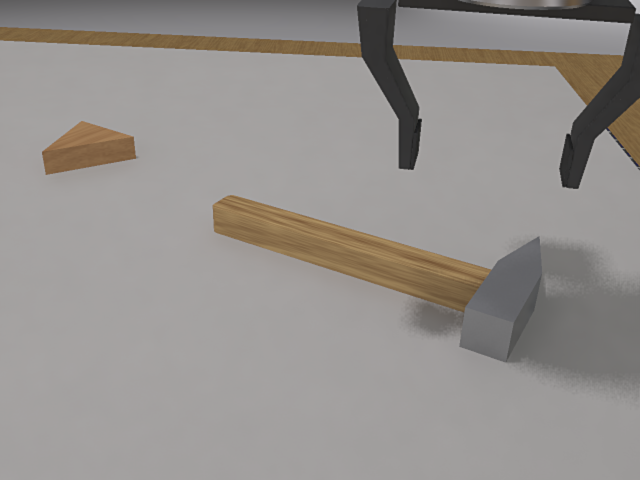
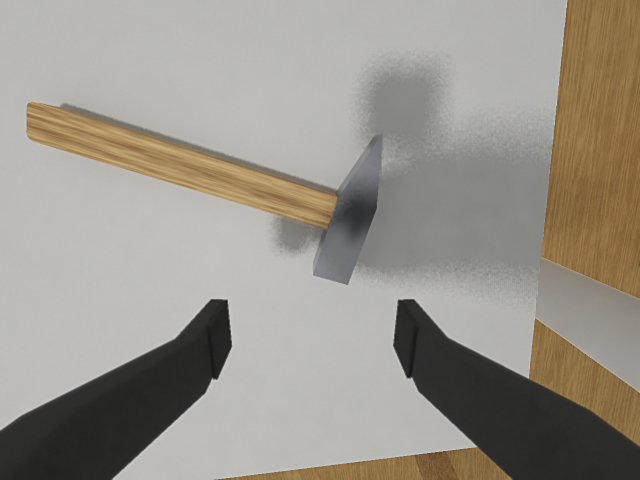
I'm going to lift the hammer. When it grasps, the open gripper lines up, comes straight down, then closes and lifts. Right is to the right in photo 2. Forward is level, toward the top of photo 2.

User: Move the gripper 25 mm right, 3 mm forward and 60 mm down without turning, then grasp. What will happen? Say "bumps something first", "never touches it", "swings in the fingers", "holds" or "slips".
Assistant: never touches it

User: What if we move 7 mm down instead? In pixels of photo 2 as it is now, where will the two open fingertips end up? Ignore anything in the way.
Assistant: (235, 313) and (390, 313)

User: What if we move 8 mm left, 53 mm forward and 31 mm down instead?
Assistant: (222, 176) and (366, 177)

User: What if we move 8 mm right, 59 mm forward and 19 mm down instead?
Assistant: (251, 159) and (413, 161)

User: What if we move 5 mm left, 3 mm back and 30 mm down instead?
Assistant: (239, 293) and (368, 293)
